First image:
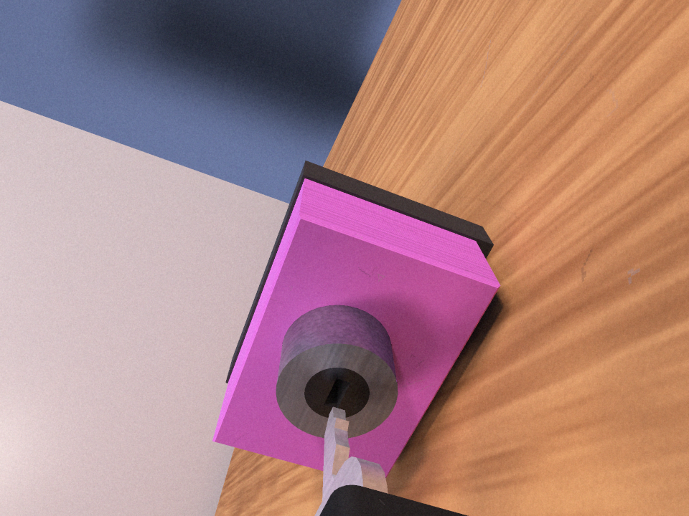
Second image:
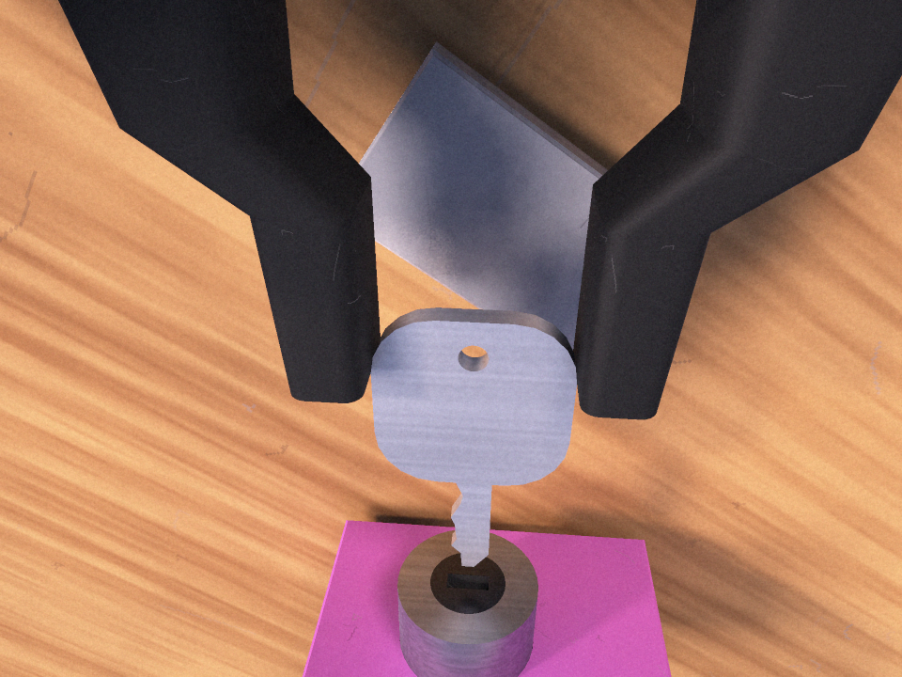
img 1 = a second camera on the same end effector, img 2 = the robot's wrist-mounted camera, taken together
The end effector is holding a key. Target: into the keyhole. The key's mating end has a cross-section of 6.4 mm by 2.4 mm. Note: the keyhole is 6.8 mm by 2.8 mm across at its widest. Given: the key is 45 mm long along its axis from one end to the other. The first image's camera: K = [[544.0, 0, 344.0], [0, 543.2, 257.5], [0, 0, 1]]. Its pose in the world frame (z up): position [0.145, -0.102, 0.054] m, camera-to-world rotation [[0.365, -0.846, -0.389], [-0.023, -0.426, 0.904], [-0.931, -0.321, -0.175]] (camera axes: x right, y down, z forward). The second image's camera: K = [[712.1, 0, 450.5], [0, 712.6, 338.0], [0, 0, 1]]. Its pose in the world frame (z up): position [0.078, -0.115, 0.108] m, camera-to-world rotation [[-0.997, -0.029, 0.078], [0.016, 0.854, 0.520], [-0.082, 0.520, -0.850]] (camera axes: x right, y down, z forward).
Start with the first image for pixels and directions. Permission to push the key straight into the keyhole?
Yes. It's lined up and straight, so push it straight in.
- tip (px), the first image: [337, 412]
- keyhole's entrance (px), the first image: [337, 393]
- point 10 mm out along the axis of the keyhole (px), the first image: [337, 432]
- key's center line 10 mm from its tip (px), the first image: [337, 454]
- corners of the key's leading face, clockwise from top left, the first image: [333, 406], [345, 410], [341, 417], [329, 414]
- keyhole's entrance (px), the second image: [467, 582]
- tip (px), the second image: [468, 560]
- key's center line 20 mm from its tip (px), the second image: [470, 466]
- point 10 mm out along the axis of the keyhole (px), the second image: [469, 539]
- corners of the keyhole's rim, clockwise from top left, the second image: [447, 573], [488, 576], [488, 590], [446, 587]
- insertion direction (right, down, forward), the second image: [-0.01, 0.85, 0.52]
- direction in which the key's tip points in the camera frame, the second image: [-0.01, 0.85, 0.53]
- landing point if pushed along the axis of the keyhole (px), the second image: [467, 581]
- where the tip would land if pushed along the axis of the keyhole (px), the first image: [337, 393]
